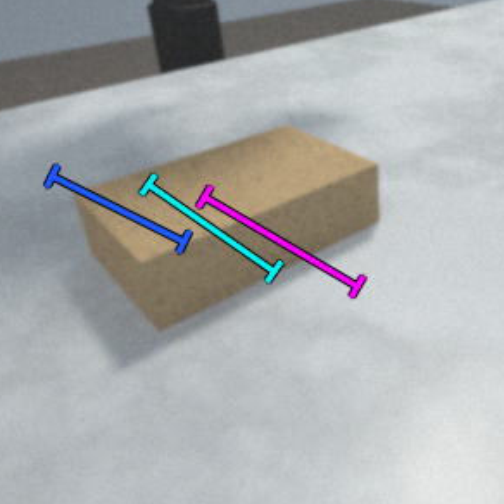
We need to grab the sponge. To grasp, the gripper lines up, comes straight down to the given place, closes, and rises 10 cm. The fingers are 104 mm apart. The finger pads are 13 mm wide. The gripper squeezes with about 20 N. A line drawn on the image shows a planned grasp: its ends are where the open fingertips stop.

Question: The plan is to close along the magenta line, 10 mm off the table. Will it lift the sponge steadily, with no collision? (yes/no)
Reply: no
